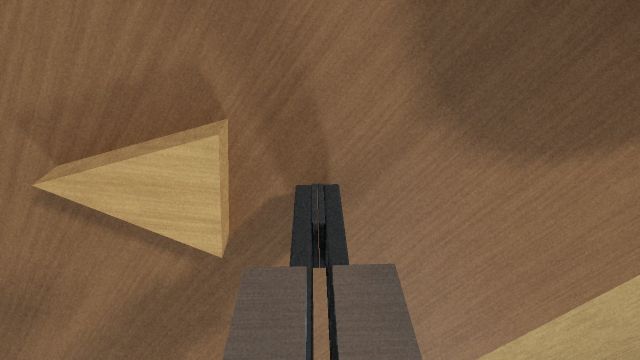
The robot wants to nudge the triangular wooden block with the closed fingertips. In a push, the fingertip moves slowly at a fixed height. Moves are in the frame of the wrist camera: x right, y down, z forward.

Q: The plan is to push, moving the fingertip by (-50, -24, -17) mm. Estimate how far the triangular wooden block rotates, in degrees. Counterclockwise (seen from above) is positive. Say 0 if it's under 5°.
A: 33
